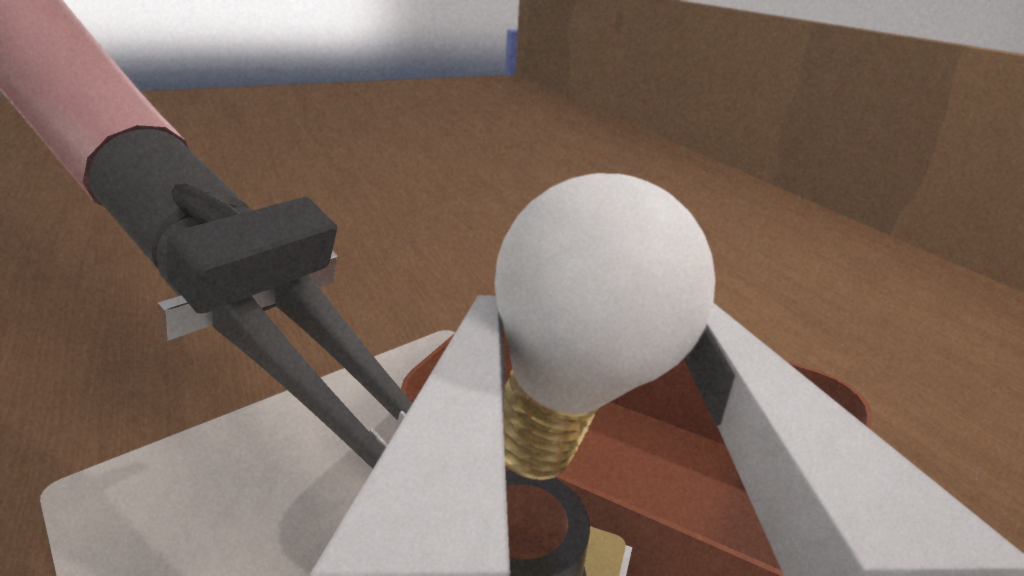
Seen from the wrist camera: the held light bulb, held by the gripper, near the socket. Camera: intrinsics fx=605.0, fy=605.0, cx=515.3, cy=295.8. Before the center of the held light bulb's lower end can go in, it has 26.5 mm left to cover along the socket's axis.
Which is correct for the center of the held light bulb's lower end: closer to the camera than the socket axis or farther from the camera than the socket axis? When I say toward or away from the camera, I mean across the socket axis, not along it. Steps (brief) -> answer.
Leading end at (528, 446), socket at (523, 519)
Gap along the axis ≈ 26.5 mm
Pushed straight in, it lands at (523, 508)
Its miss has a component of 10.5 px farther from the camera
Scale that way ≈ 2.63 px/mm
Offset = 10.5 / 2.63 = 4.0 mm
Final answer: farther
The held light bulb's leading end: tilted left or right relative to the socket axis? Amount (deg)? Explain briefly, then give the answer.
Leading end at (528, 446)
50 mm back along its center line: (591, 307)
If it were straight, that would be at (541, 298)
The difference has a component of 50.9 px right
At about 4.03 px/mm, that's 50.9 / 4.03 = 12.6 mm
Its rear end leans asin(12.6 / 50) = 15° that way, so its leading end points left
Final answer: left, 15 degrees
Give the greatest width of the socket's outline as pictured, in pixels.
90 px
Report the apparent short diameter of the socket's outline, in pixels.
74 px
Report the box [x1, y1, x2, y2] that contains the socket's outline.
[478, 484, 567, 559]
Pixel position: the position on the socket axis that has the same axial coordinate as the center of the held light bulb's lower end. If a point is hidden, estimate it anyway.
(528, 456)
